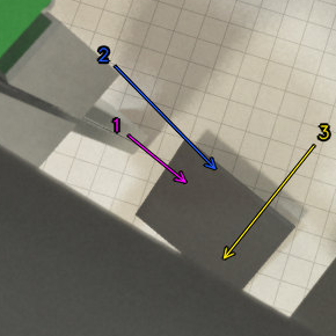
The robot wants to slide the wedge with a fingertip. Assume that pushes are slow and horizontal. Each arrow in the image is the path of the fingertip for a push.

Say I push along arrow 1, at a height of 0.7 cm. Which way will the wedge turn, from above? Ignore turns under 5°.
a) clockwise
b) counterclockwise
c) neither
c
